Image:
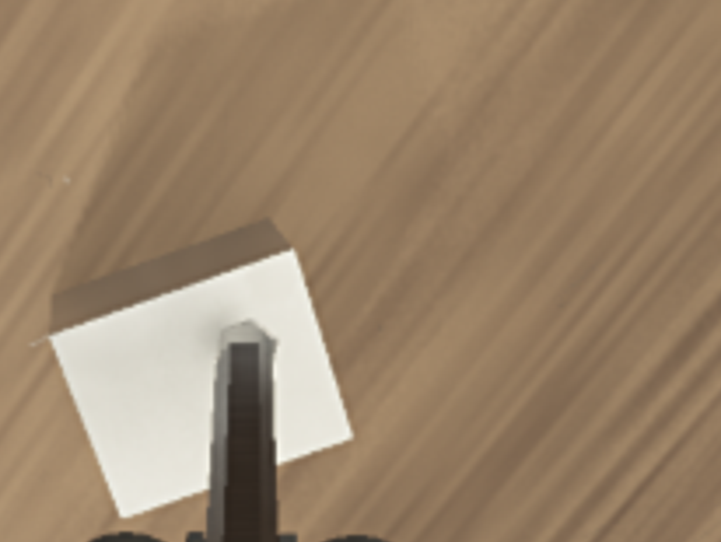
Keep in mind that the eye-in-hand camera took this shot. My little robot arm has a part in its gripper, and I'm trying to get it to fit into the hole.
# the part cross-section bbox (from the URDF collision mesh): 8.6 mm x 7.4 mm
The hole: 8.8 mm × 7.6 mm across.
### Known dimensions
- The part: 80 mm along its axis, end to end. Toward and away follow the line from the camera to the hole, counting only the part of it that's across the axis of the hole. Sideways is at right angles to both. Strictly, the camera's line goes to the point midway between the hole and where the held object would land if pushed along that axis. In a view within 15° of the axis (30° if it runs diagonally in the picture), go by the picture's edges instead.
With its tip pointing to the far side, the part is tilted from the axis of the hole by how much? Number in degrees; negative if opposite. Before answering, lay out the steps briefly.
Tip at [244, 363]
30 mm back along its center line: [243, 464]
If it were straight, that would be at [273, 429]
The difference has a component of 21.0 px to the far side
At about 7.27 px/mm, that's 21.0 / 7.27 = 2.9 mm
Its back end leans asin(2.9 / 30) = 6° that way, so its tip points to the near side
So: -6
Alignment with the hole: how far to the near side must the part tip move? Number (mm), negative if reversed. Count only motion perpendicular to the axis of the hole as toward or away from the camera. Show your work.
Tip at [244, 363], hole at [246, 350]
Gap along the axis ≈ 7.6 mm
Pushed straight in, it lands at [238, 350]
Its miss has a component of 4.0 px to the near side
Scale that way ≈ 6.28 px/mm
Offset = 4.0 / 6.28 = 0.6 mm
So: -0.6
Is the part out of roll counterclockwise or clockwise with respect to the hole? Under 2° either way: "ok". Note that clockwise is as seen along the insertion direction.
Clockwise
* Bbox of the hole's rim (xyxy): [220, 323, 273, 376]
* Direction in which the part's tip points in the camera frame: [0.02, -0.52, 0.85]
